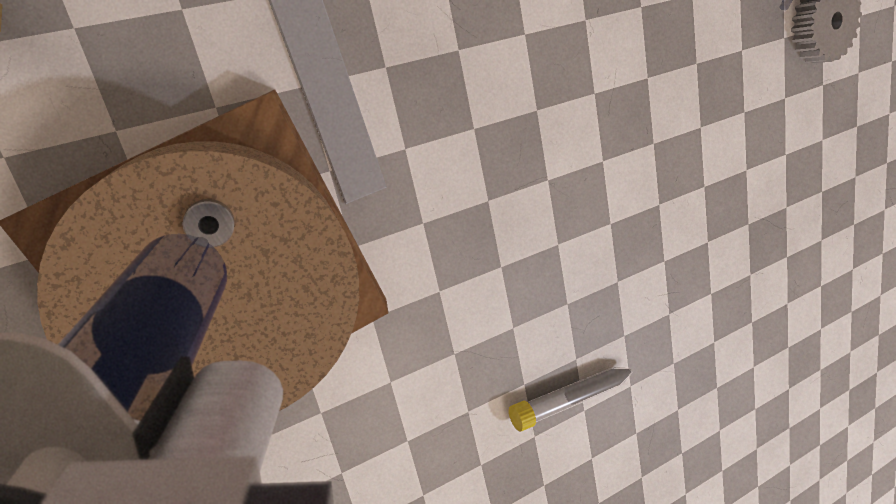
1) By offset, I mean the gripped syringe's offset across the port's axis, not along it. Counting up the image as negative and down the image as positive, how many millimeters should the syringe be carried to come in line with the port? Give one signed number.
+1.1 mm
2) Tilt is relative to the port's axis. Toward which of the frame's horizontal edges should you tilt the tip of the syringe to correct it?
Toward the bottom edge
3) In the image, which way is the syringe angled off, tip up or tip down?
Tip up
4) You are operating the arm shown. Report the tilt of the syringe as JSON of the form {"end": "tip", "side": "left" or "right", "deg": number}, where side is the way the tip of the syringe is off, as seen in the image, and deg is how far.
{"end": "tip", "side": "right", "deg": 7}
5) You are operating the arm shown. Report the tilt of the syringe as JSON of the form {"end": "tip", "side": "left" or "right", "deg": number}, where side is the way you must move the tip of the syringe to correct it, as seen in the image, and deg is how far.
{"end": "tip", "side": "left", "deg": 7}
